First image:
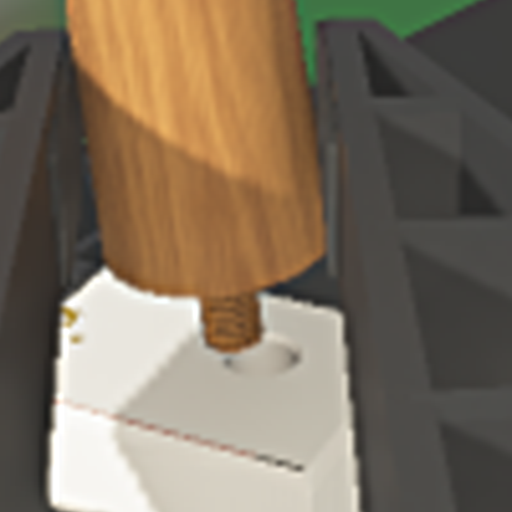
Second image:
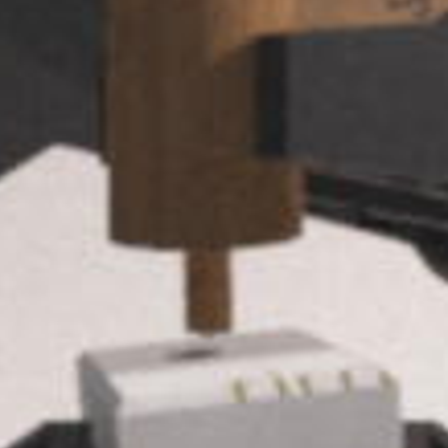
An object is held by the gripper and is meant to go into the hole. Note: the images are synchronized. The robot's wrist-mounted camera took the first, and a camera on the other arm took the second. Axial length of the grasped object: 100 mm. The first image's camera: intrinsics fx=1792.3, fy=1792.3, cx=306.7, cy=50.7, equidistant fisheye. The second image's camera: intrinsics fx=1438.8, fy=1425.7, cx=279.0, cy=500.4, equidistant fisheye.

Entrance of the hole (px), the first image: [261, 354]
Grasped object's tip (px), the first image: [234, 338]
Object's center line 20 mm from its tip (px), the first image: [204, 150]
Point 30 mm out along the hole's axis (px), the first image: [250, 71]
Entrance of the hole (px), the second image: [187, 354]
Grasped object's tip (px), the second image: [209, 329]
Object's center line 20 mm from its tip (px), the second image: [203, 152]
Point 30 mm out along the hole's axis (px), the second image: [166, 89]
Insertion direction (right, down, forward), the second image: [0.07, 0.96, 0.26]
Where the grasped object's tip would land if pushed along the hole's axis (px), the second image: [211, 354]
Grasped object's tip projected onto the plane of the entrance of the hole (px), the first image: [235, 362]

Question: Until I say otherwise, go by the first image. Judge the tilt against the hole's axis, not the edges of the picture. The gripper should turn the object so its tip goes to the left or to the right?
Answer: So the tip goes to the left.

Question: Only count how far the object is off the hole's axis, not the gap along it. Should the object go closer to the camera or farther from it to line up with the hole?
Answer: Farther

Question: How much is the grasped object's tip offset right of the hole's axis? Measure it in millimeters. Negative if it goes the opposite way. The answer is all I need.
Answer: -2.5

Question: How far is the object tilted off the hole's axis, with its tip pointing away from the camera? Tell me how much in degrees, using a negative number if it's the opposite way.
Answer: -1
